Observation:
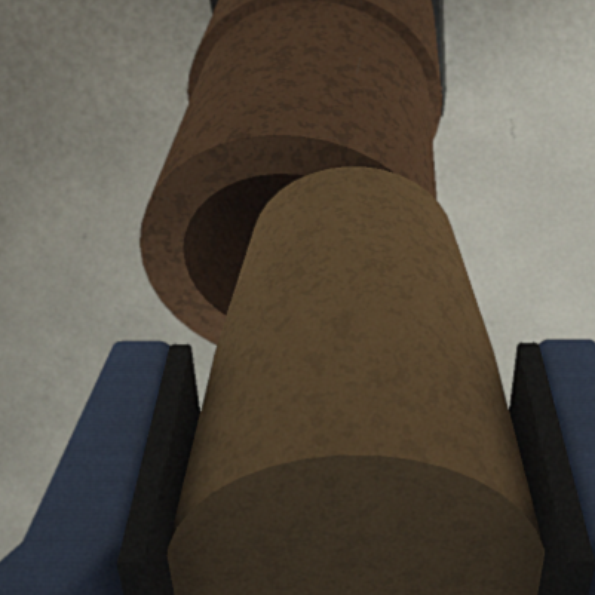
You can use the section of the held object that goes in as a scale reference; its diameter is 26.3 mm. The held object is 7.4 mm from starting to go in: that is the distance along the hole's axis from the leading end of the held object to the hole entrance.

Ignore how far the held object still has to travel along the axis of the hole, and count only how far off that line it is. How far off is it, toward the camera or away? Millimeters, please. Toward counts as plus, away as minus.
+10 mm
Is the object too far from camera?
No
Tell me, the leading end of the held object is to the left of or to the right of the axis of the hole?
Right
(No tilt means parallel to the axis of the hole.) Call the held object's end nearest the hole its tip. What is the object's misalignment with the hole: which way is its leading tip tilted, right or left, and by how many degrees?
Left, 3 degrees
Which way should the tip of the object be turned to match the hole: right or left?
Right
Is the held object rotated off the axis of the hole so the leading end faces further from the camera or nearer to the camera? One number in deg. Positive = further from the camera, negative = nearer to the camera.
0
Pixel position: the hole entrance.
(289, 259)
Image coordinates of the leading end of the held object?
(353, 248)
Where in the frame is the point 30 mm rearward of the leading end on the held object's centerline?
(355, 511)
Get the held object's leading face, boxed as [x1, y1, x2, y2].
[252, 166, 453, 321]
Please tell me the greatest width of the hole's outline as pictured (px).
213 px
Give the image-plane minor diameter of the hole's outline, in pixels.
160 px
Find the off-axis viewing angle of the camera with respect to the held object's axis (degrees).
42°
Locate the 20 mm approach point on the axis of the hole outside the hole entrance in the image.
(268, 396)
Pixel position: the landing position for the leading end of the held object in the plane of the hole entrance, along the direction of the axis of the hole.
(356, 205)
